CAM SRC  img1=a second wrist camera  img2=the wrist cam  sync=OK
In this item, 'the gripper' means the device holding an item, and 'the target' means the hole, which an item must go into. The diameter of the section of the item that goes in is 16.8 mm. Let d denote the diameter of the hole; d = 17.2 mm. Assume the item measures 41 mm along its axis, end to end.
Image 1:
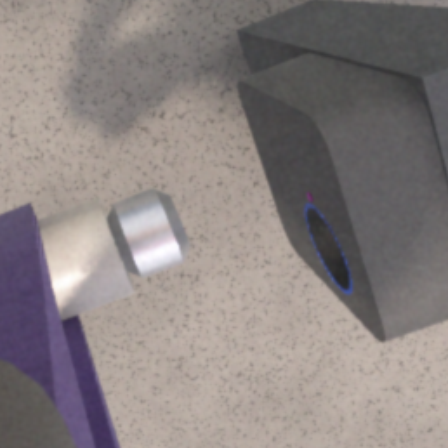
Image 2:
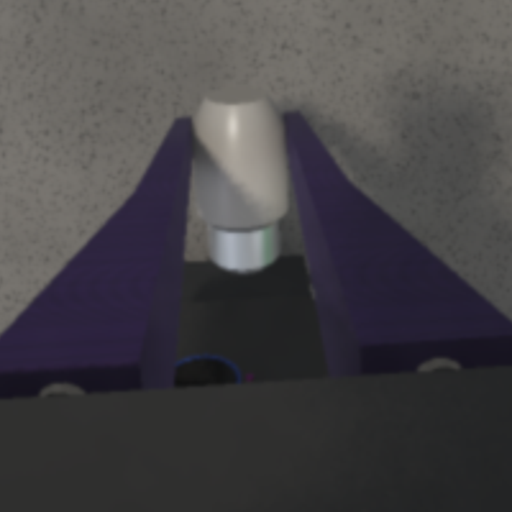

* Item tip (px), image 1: (179, 220)
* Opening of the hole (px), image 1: (327, 248)
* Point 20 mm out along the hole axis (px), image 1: (230, 283)
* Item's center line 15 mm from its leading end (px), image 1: (112, 246)
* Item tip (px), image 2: (245, 260)
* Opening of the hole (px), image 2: (200, 381)
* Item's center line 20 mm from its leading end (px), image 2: (241, 182)
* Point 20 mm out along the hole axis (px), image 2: (195, 304)
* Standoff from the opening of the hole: 24.3 mm
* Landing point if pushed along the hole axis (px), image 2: (250, 349)
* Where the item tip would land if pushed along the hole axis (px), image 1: (290, 179)
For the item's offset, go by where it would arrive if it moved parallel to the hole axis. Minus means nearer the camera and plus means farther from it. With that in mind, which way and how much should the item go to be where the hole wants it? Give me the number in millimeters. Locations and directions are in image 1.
-4.2 mm
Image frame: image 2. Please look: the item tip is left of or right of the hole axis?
Right
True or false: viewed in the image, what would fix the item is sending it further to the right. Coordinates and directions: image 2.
False
